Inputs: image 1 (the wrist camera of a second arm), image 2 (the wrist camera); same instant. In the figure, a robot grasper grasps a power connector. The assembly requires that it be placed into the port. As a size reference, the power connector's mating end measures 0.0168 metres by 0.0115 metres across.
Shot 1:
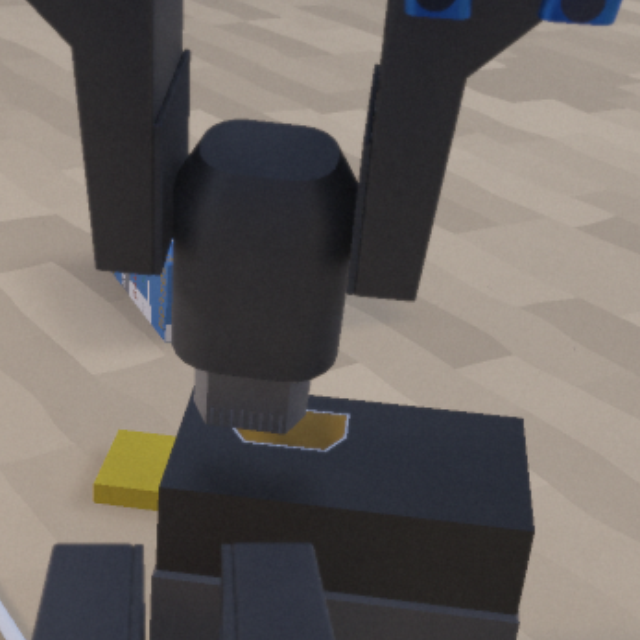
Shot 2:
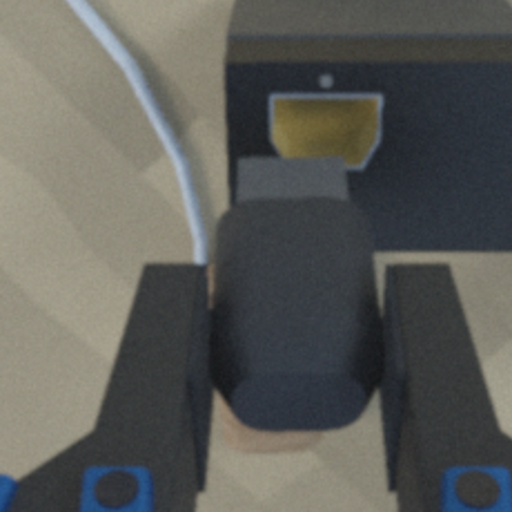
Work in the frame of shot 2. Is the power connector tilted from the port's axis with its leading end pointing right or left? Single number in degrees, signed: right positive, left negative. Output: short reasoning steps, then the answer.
Leading end at [291, 184]
30 mm back along its center line: [295, 321]
If it were straight, that would be at [290, 271]
The difference has a component of 3.0 px right
At about 7.23 px/mm, that's 3.0 / 7.23 = 0.4 mm
Its back end leans asin(0.4 / 30) = 1° that way, so its leading end points left
Answer: -1
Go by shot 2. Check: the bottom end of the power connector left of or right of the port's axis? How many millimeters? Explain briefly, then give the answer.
Leading end at [291, 184], port at [325, 132]
Gap along the axis ≈ 6.7 mm
Pushed straight in, it lands at [291, 169]
Its miss has a component of 35.1 px left
Scale that way ≈ 5.96 px/mm
Offset = 35.1 / 5.96 = 5.9 mm
Answer: Left, 5.9 mm
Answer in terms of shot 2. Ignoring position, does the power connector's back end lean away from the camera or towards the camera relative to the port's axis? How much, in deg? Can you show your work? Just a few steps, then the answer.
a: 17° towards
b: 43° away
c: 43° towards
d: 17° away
Leading end at [291, 184]
30 mm back along its center line: [295, 321]
If it were straight, that would be at [290, 271]
The difference has a component of 54.4 px away from the camera
At about 6.33 px/mm, that's 54.4 / 6.33 = 8.6 mm
Its back end leans asin(8.6 / 30) = 17° that way, so its leading end points towards the camera
Answer: d
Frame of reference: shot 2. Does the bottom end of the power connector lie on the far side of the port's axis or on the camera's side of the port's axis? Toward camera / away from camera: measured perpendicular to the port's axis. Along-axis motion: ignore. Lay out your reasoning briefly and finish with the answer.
Shot 2: leading end at [291, 184], port at [325, 132]
Shot 1: leading end at [250, 403], port at [288, 427]
Let g be the gap along the axis, d the offset away from shot 2's camera, and s the offset to the right in shot 2
s ≈ -5.9 mm
In shot 2 it looks 7.9 mm out along the axis: 0.34 g + 0.94 d + 0.05 s = 7.9
In shot 1 it looks 3.0 mm out along the axis: 0.88 g - 0.47 d - 0.01 s = 3.0
Solving: g = 6.7 mm, d = 6.3 mm
Answer: Far side
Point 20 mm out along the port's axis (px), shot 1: [299, 308]
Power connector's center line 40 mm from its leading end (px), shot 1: [267, 178]
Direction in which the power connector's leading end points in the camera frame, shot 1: [-0.01, 0.66, 0.75]
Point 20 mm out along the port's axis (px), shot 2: [329, 179]
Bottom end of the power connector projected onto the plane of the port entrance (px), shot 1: [247, 442]
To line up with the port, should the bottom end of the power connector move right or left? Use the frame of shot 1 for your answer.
Right
